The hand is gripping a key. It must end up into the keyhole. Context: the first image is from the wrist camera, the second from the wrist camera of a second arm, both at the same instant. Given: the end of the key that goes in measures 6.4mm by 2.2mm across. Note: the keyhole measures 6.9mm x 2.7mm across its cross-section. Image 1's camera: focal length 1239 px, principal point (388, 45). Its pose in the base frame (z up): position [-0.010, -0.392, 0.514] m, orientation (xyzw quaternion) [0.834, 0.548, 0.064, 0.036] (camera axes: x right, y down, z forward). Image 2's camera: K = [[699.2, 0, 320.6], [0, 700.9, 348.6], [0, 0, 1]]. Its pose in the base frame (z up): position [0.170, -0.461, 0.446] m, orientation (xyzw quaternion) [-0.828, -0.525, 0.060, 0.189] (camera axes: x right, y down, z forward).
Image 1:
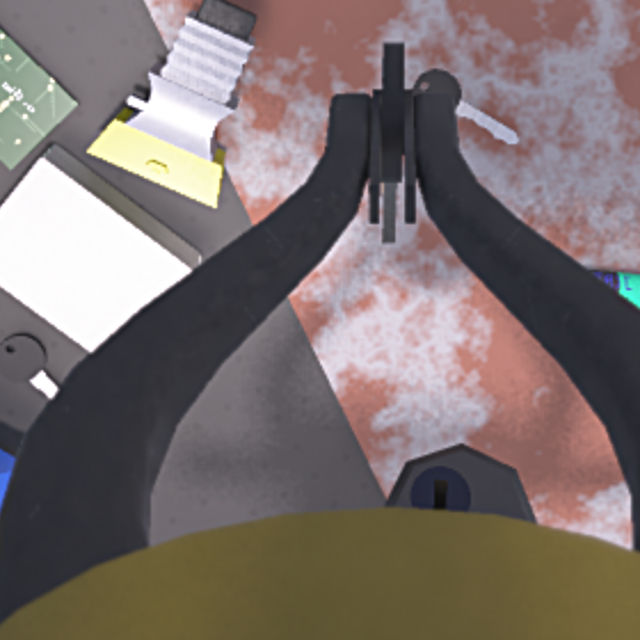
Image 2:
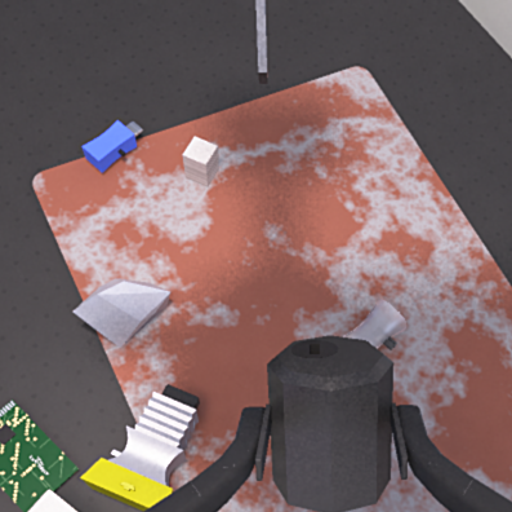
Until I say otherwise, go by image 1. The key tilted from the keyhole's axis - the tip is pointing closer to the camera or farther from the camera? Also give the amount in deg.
3 degrees farther

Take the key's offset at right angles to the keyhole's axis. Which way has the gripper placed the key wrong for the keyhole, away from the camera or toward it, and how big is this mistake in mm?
Away from the camera, 23.7 mm.

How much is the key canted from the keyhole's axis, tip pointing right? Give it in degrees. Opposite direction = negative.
-1

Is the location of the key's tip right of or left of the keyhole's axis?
Left

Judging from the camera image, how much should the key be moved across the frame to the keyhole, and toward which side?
12.0 mm toward the right

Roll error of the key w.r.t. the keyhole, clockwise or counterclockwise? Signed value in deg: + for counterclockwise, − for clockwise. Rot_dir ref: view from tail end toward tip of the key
+4
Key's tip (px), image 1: (388, 234)
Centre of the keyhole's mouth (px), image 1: (440, 496)
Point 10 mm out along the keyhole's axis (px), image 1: (442, 479)
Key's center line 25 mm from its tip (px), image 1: (390, 163)
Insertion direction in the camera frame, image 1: [0.00, 0.62, 0.79]
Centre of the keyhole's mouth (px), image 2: (314, 349)
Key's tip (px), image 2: (263, 83)
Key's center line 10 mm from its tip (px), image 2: (262, 41)
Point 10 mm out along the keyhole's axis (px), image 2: (313, 312)
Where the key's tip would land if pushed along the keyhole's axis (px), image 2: (273, 318)
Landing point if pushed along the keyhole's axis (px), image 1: (388, 382)

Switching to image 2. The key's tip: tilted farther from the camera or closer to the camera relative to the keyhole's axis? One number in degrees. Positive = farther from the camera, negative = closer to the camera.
+3

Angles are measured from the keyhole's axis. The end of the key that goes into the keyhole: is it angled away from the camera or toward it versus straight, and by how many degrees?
Away from the camera, 3°
